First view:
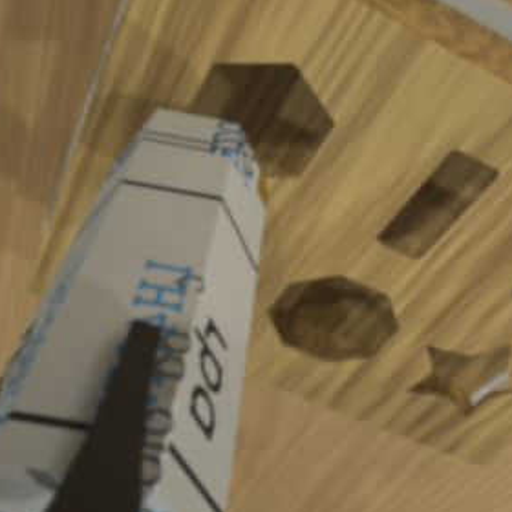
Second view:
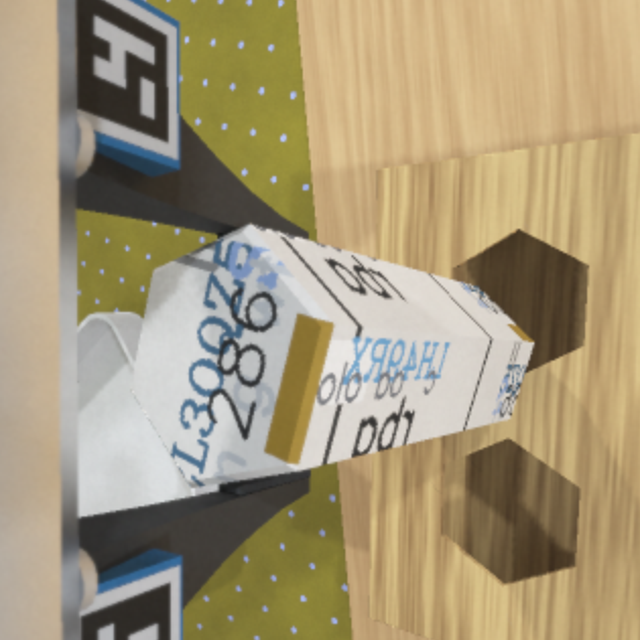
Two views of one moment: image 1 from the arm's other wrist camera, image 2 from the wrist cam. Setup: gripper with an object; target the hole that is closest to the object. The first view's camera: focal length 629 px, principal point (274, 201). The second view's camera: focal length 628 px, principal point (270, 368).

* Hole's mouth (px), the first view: (258, 124)
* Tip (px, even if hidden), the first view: (192, 172)
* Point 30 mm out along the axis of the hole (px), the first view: (242, 194)
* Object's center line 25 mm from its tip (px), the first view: (173, 231)
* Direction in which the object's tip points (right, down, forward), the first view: [0.06, -0.57, 0.82]
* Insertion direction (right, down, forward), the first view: [0.10, -0.62, 0.77]
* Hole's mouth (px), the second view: (514, 305)
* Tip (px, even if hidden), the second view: (458, 361)
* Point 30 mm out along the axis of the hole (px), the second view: (475, 306)
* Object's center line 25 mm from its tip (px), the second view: (419, 361)
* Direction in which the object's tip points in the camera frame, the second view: [0.60, -0.01, 0.80]
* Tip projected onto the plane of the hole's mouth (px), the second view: (473, 357)
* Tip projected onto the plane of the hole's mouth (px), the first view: (201, 147)
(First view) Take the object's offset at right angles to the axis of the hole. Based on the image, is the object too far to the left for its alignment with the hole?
Yes
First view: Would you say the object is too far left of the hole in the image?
Yes
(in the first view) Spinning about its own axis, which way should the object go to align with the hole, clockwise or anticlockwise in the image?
It should go anticlockwise.
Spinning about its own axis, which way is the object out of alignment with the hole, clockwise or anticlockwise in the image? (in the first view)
It's out clockwise.
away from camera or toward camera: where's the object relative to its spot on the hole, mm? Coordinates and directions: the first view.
away from camera, 13 mm
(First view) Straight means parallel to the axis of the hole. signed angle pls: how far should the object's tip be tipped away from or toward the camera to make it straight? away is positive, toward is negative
-5°
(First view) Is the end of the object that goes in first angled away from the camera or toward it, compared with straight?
away
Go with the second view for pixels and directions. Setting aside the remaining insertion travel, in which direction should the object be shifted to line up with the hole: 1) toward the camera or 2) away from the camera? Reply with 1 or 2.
1
